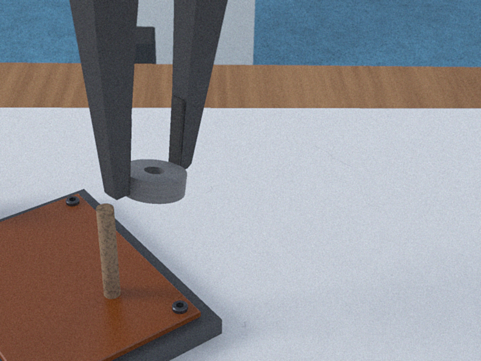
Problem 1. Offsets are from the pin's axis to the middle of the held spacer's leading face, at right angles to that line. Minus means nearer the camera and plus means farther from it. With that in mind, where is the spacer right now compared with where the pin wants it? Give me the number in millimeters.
+4.2 mm
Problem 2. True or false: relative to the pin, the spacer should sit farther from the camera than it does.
False
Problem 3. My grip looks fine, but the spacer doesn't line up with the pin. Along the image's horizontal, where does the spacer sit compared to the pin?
To the right of it.
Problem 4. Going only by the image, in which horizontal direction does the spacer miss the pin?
Rightward
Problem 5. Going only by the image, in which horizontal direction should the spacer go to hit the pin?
Leftward
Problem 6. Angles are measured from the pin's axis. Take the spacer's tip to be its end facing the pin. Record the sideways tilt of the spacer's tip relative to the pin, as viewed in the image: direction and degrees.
Left, 8°
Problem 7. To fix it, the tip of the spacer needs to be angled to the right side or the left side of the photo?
It needs to be angled to the right side.
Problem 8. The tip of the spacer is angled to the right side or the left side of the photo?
It is angled to the left side.
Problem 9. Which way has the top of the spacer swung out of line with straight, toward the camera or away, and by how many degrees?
Away from the camera, 12°
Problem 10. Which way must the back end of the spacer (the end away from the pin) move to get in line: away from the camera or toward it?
Toward it
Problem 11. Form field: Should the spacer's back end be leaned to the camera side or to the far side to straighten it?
The back end should be leaned 12° to the camera side.
